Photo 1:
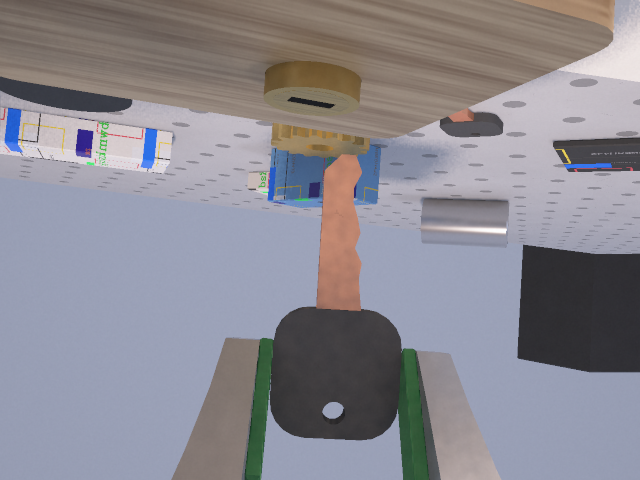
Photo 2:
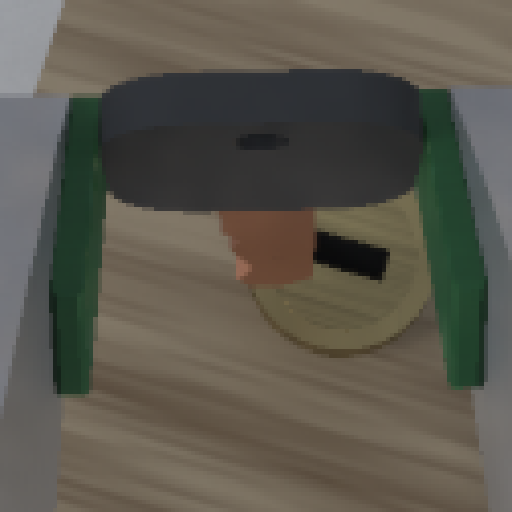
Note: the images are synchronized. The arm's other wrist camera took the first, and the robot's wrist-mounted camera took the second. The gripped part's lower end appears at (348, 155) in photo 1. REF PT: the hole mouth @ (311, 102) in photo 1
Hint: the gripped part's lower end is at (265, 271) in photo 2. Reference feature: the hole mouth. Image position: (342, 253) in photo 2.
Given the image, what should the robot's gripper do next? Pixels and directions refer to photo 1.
Swing the gripped part's tail end 4° toward the camera, pivoting on its tip. Roll it 17° clockwise, as seen from its tail end. Shift the gripped part 7.4 mm left and 2.9 mm away from the camera. Then slide it straight in.
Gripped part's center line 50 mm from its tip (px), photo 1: (331, 435)
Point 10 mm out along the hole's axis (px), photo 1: (307, 155)
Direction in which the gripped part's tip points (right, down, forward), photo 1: [0.06, -1.00, 0.00]
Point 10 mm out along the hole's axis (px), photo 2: (346, 233)
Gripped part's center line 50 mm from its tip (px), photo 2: (259, 97)
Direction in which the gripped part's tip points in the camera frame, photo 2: [0.03, 0.40, 0.92]
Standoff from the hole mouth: 10.0 mm
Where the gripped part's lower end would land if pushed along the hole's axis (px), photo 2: (264, 290)
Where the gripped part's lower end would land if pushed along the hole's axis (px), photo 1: (352, 100)
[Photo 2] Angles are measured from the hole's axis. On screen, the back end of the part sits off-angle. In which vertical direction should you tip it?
Down
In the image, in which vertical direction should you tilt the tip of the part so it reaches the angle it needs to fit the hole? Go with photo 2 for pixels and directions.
Up
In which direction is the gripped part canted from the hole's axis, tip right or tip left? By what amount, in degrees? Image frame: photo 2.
Right, 1°
